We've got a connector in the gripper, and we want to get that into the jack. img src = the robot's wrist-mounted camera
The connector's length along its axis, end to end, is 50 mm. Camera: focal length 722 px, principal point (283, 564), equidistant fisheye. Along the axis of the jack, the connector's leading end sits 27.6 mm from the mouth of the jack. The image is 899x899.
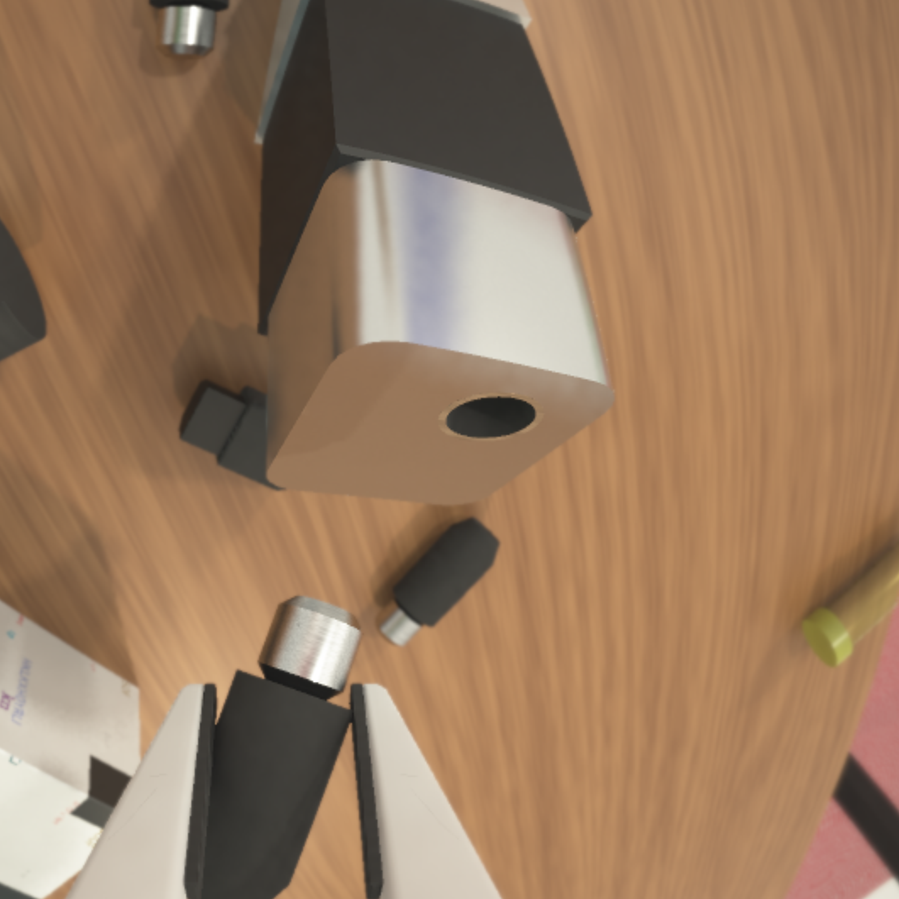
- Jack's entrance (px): (491, 418)
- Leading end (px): (325, 606)
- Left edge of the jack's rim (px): (445, 420)
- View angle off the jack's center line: 64°
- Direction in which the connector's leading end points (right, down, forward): [0.34, -0.93, 0.16]
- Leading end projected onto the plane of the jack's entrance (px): (322, 447)
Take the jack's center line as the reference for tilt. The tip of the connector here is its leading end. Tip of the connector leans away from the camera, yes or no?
No
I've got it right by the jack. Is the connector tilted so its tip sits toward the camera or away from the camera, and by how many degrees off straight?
Tip toward the camera, 2°
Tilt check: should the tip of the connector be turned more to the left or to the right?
left
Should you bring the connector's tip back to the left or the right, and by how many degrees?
The left, 21°
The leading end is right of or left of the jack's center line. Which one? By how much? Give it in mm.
Left, 28 mm
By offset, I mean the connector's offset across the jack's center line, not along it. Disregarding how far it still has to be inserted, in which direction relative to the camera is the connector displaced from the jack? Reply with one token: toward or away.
away
